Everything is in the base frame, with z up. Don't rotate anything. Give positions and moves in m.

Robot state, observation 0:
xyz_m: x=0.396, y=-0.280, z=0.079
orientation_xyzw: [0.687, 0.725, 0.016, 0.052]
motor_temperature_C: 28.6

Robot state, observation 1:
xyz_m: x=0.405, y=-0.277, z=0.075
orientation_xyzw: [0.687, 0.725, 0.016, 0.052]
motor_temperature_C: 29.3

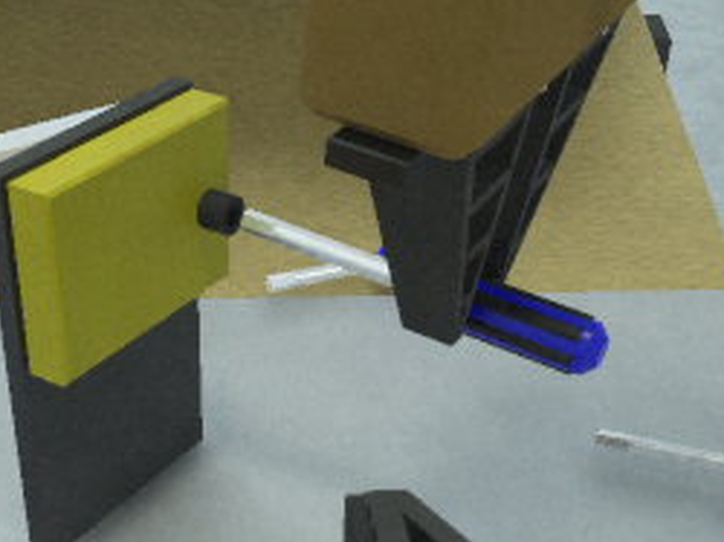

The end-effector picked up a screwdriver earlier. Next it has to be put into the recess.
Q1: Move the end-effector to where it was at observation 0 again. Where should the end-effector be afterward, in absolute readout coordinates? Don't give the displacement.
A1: x=0.396, y=-0.280, z=0.079
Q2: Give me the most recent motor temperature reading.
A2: 29.3 C
